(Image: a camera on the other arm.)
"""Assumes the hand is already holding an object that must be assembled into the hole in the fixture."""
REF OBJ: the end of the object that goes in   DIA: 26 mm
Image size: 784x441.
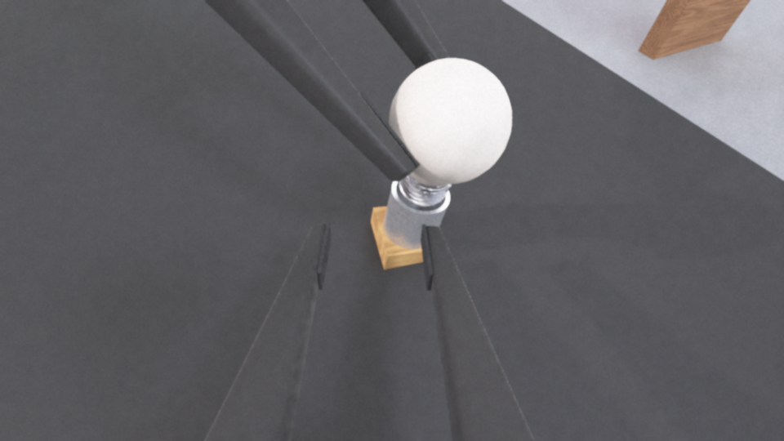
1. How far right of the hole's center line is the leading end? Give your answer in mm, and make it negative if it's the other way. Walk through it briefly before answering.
Leading end at (423, 184), hole at (421, 191)
Gap along the axis ≈ 5.2 mm
Pushed straight in, it lands at (420, 191)
Its miss has a component of 0.3 px left
Scale that way ≈ 1.91 px/mm
Offset = 0.3 / 1.91 = 0.2 mm
So: -0.2
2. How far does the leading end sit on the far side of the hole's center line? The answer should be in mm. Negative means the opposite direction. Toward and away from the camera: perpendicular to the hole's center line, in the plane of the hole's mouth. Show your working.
Leading end at (423, 184), hole at (421, 191)
Gap along the axis ≈ 5.2 mm
Pushed straight in, it lands at (420, 191)
Its miss has a component of 0.4 px away from the camera
Scale that way ≈ 1.31 px/mm
Offset = 0.4 / 1.31 = 0.3 mm
So: 0.3
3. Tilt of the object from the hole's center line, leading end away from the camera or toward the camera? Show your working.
If it were straight, the object would be seen about 48° from end-on
It's seen about 27° from end-on
Its back end leans 48 - 27 = 21° toward the camera, so its leading end points away from the camera
So: Away
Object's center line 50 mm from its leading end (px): (445, 130)
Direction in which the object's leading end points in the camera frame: [-0.10, 0.33, 0.94]
